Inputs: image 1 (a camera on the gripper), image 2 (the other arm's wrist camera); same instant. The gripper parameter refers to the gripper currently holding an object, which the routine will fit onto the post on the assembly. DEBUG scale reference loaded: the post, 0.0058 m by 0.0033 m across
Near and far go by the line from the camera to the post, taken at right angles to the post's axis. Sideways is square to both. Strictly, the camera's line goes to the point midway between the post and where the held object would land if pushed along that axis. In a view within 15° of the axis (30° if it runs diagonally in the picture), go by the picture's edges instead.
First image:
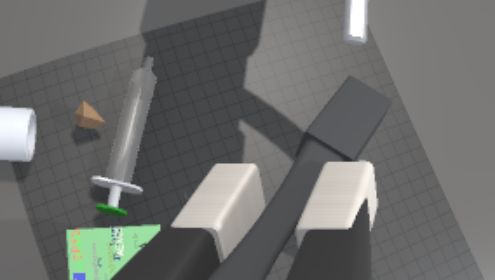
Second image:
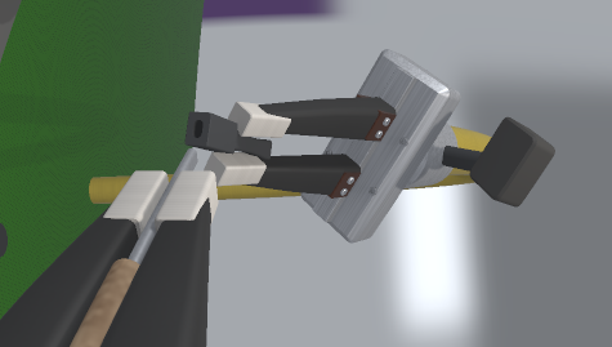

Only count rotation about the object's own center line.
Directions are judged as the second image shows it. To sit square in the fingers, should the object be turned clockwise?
yes

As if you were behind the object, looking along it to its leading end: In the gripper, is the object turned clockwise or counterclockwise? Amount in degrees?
29° clockwise

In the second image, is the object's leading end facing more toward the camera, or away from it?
toward
